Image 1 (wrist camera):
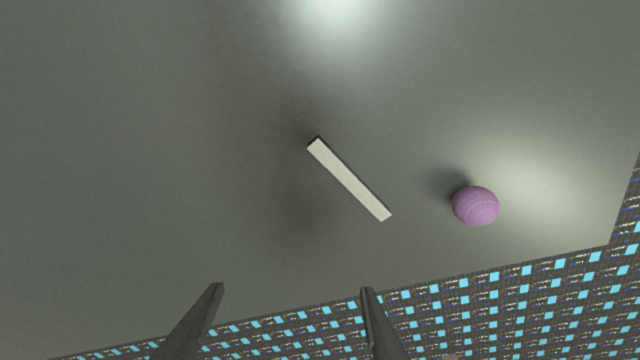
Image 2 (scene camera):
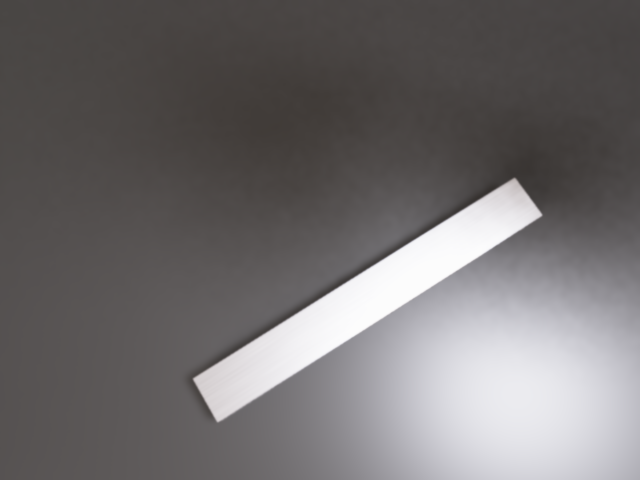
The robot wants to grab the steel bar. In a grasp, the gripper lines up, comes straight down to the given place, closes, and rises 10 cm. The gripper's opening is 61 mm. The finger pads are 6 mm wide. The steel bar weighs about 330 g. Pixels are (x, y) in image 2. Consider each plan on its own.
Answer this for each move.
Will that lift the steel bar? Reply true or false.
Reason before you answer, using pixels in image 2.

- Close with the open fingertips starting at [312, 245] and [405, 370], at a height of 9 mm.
Way in: clear.
The fingers overlap it by 7 mm from their tips.
Width at the pads: 18 mm
Once gripped, the pads press on it head-on.
Weight: about 330 g
Center of mass: [371, 297], 6 mm horizontally from the middle of where it's gripped
The pads can hold that.
Answer: true

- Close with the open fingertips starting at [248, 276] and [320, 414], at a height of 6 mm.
Way in: clear.
The fingers overlap it by 9 mm from their tips.
Width at the pads: 17 mm
Once gripped, the pads press on it head-on.
Weight: about 330 g
Center of mass: [371, 297], 40 mm horizontally from the middle of where it's gripped
The pads can hold that.
Answer: true

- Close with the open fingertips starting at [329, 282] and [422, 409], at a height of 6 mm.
Way in: clear.
The fingers overlap it by 9 mm from their tips.
Width at the pads: 18 mm
Once gripped, the pads press on it about 5° from head-on.
Weight: about 330 g
Center of mass: [371, 297], 10 mm horizontally from the middle of where it's gripped
The pads can hold that.
Answer: true

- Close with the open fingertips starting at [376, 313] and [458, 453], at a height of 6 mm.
Way in: a finger hits the steel bar at [370, 311].
Answer: false

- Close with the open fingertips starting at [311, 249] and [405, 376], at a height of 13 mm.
Way in: clear.
The fingers overlap it by 3 mm from their tips.
Width at the pads: 18 mm
Once gripped, the pads press on it head-on.
Weight: about 330 g
Center of mass: [371, 297], 8 mm horizontally from the middle of where it's gripped
The pads can hold that.
Answer: true

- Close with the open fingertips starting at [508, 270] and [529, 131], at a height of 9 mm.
Way in: clear.
The fingers overlap it by 7 mm from their tips.
They meet a corner or a slope.
That's too steep for friction to hold.
Answer: false
